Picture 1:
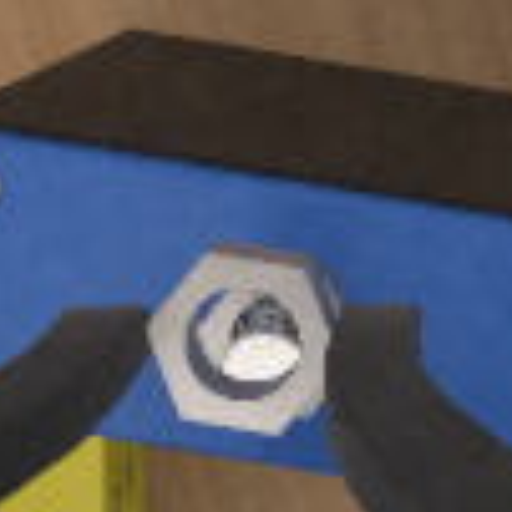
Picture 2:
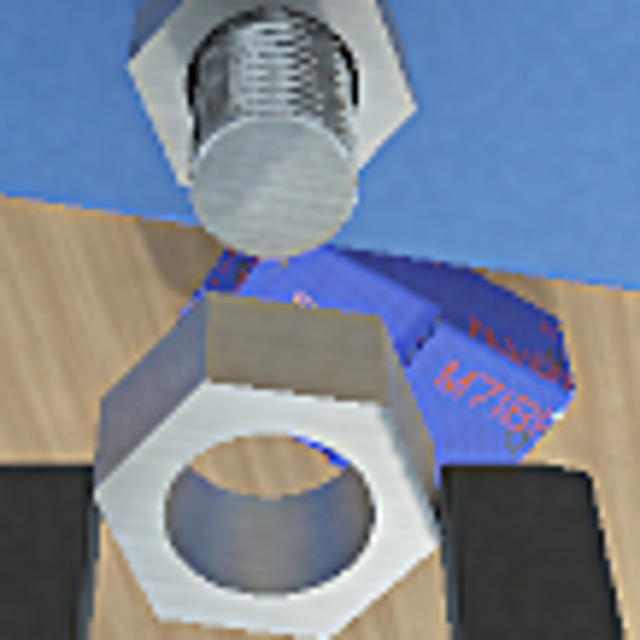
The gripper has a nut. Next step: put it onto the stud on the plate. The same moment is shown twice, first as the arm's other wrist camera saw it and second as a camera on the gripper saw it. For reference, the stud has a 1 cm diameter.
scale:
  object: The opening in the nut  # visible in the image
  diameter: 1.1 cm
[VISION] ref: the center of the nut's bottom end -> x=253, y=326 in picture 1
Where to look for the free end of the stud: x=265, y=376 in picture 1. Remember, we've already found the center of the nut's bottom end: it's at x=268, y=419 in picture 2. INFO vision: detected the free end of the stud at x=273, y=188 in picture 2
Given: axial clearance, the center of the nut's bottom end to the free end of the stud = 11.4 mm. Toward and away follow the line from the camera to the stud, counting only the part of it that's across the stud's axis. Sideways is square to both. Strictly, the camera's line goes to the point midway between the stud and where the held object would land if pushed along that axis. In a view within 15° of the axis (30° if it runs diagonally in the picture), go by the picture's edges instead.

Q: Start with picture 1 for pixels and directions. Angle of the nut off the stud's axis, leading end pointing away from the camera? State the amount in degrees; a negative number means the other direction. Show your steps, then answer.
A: Leading end at x=253, y=326
10 mm back along its center line: x=240, y=347
If it were straight, that would be at x=240, y=352
The difference has a component of 3.8 px nearer to the camera
At about 10.43 px/mm, that's 3.8 / 10.43 = 0.4 mm
Its tail end leans asin(0.4 / 10) = 2° that way, so its leading end points further from the camera
So: 2
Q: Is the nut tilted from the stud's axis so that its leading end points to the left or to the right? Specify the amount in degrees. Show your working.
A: Leading end at x=253, y=326
10 mm back along its center line: x=240, y=347
If it were straight, that would be at x=240, y=352
The difference has a component of 1.8 px to the left
At about 10.81 px/mm, that's 1.8 / 10.81 = 0.2 mm
Its tail end leans asin(0.2 / 10) = 1° that way, so its leading end points to the right
So: right, 1°
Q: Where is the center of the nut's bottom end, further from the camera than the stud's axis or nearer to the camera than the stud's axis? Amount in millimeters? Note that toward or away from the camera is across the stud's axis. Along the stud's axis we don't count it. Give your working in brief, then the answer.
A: Picture 1: leading end at x=253, y=326, stud at x=265, y=376
Picture 2: leading end at x=268, y=419, stud at x=273, y=188
Let g be the gap along the axis, d the offset away from picture 1's camera, and s the offset to the right in picture 1
s ≈ -3.2 mm
In picture 1 it looks -4.1 mm out along the axis: 0.29 g + 0.96 d + 0.03 s = -4.1
In picture 2 it looks 12.7 mm out along the axis: 0.47 g - 0.8 d - 0.37 s = 12.7
Solving: g = 11.5 mm, d = -7.6 mm
So: nearer, 7.6 mm
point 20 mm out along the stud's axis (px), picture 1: x=242, y=433
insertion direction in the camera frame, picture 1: [0.02, -0.17, 0.99]
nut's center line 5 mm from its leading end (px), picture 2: x=269, y=475
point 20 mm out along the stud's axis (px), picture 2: x=274, y=379
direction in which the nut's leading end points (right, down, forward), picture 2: [0.00, -0.53, 0.85]
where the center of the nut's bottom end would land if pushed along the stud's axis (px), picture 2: x=268, y=311
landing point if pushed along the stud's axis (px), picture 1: x=265, y=299
